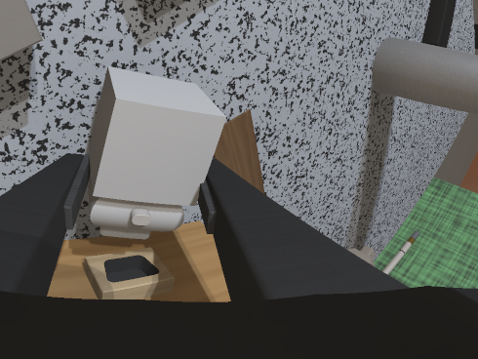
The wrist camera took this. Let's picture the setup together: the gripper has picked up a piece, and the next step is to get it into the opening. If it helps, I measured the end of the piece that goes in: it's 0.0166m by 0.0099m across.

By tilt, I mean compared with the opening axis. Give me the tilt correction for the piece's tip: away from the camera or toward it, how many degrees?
Toward the camera, 2.4°
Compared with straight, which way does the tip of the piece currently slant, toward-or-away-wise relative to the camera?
Away from the camera
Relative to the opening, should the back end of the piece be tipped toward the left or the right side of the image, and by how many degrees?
Toward the left side, 6.6 degrees
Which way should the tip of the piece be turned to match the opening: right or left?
Right
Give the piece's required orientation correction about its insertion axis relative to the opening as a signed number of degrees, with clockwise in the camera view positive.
-13.8°
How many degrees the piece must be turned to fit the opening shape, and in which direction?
13.8° counterclockwise
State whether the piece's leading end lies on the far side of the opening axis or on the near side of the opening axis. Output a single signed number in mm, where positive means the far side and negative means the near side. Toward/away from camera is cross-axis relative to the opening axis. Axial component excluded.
+7.5
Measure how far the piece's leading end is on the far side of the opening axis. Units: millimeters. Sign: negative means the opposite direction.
+7.5
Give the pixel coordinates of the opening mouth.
x=129, y=267
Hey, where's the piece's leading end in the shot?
x=122, y=228
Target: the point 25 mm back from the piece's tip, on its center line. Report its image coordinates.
x=139, y=169
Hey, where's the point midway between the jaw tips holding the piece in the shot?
x=141, y=166
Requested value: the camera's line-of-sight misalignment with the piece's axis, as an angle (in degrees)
51.3
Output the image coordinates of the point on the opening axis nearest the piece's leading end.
x=132, y=243
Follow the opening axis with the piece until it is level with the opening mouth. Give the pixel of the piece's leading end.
x=119, y=252
